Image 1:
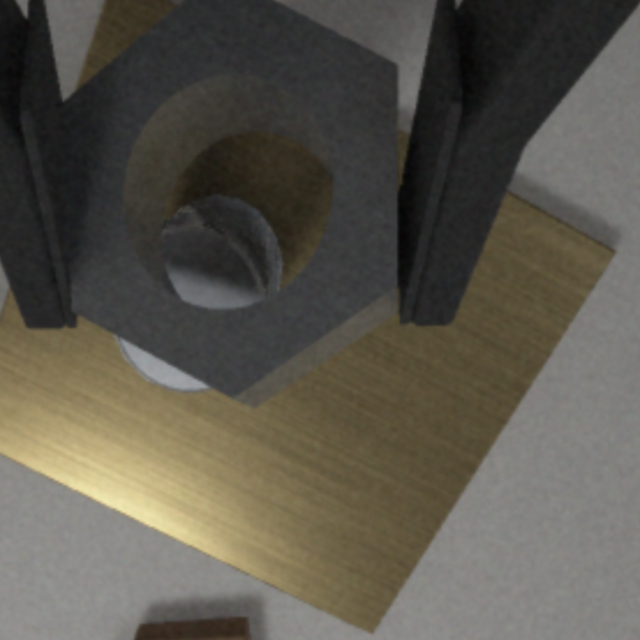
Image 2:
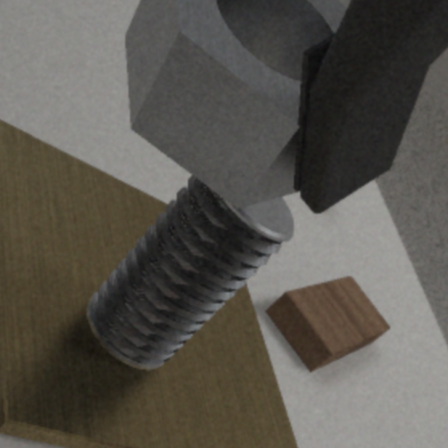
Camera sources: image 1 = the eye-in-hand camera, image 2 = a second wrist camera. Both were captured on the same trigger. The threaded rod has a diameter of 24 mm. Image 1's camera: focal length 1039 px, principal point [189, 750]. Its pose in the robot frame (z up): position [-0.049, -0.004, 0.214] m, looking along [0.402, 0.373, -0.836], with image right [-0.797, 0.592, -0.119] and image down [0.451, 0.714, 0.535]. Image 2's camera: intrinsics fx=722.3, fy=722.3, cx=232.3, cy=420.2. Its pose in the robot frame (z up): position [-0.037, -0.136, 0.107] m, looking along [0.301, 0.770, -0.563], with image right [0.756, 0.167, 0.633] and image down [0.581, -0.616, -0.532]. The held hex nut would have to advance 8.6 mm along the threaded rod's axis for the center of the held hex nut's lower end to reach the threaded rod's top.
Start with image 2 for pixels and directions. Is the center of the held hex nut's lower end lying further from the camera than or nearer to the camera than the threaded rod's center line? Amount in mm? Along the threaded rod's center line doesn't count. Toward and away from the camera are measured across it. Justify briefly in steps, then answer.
Leading end at [224, 115], threaded rod at [254, 192]
Gap along the axis ≈ 8.6 mm
Pushed straight on, it lands at [196, 149]
Its miss has a component of 9.4 px nearer to the camera
Scale that way ≈ 1.89 px/mm
Offset = 9.4 / 1.89 = 5.0 mm
So: nearer, 5.0 mm
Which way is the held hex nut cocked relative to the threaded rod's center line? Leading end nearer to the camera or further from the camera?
further
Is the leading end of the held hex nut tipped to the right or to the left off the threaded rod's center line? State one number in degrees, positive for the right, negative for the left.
5
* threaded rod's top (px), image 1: [187, 313]
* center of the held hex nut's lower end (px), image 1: [250, 233]
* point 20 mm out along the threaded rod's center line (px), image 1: [169, 341]
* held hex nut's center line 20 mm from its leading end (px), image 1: [226, 195]
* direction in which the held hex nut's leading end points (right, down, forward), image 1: [0.19, -0.25, 0.95]
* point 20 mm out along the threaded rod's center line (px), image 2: [323, 117]
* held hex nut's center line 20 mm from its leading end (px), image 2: [279, 27]
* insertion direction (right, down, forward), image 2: [-0.63, 0.53, 0.56]
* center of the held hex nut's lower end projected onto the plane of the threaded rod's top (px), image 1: [254, 226]
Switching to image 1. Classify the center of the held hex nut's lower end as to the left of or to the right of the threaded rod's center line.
right
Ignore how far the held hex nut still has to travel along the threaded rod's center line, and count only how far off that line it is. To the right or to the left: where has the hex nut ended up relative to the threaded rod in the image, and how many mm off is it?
To the right, 9.5 mm
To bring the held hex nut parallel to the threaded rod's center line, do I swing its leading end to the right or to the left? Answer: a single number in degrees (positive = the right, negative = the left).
-5
